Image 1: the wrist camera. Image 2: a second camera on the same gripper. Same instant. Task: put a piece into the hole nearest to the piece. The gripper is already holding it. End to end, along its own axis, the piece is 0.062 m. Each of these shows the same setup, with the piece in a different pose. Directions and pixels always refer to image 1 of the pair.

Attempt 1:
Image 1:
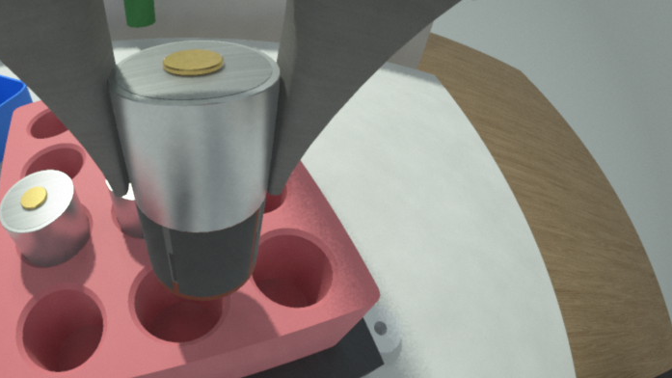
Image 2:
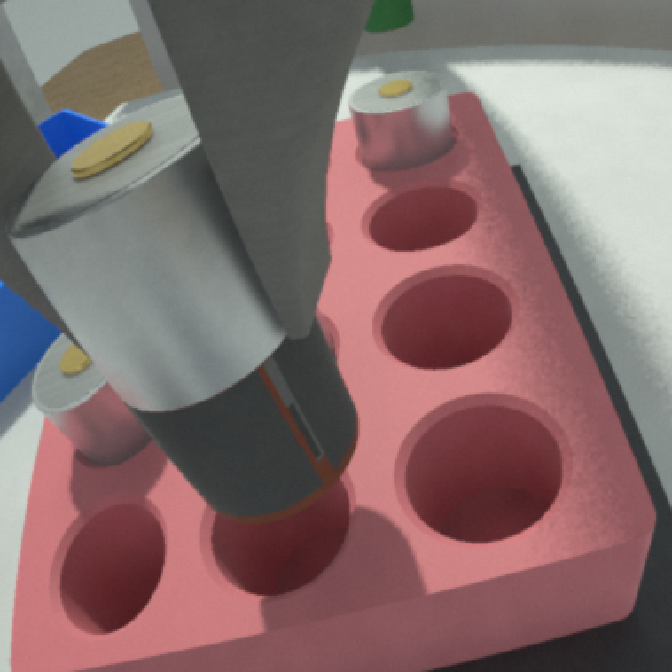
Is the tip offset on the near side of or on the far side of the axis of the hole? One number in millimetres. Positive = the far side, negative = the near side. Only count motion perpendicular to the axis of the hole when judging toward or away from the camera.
3
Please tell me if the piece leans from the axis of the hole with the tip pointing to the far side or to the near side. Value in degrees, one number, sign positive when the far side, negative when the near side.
-4
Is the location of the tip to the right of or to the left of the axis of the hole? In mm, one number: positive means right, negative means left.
9

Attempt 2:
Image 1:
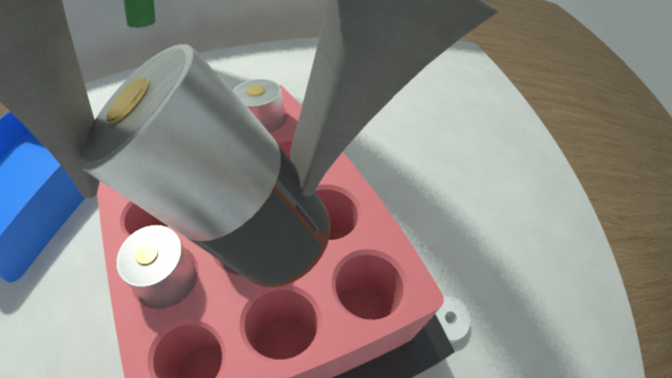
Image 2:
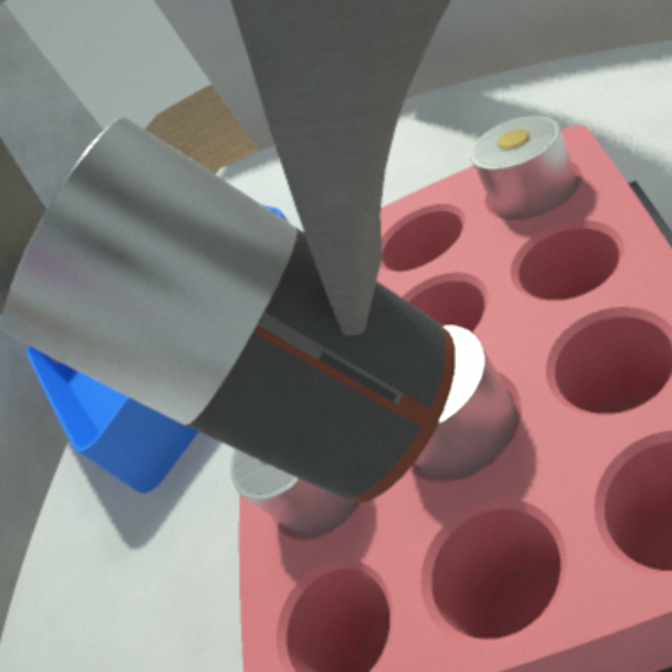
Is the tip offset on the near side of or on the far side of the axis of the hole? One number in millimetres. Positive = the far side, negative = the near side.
6
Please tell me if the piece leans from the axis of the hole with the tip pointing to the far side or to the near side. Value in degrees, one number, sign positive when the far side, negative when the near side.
-1
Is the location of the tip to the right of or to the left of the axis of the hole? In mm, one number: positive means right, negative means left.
4

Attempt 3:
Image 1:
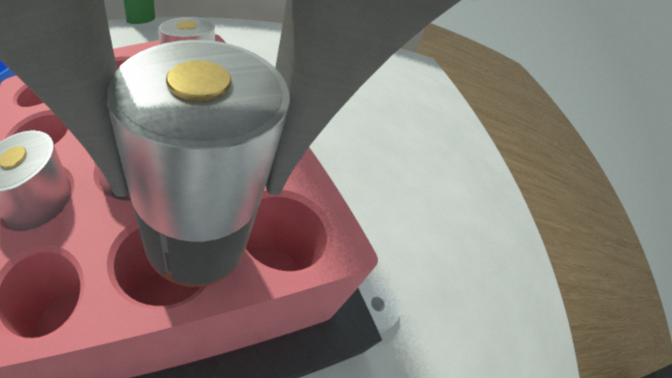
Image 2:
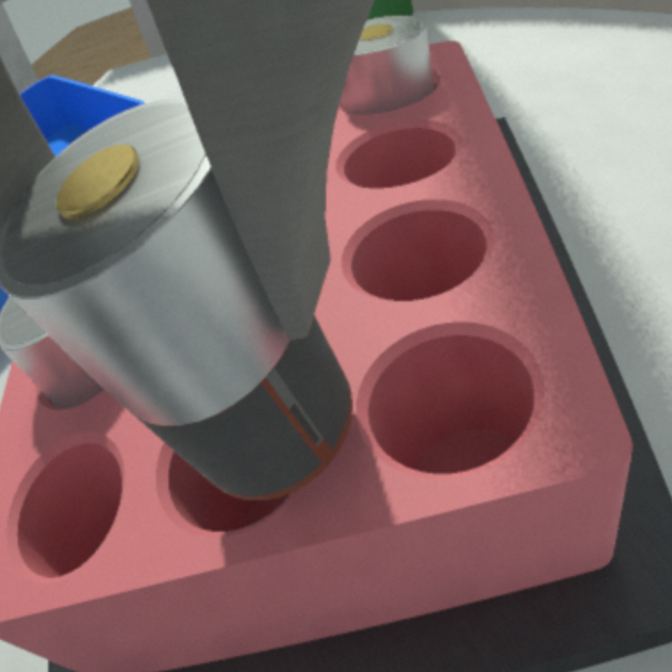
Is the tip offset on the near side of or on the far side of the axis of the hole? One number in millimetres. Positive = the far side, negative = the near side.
1
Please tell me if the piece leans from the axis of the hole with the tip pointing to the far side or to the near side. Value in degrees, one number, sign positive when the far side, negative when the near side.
6
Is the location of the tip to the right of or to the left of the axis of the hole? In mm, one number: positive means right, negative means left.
12
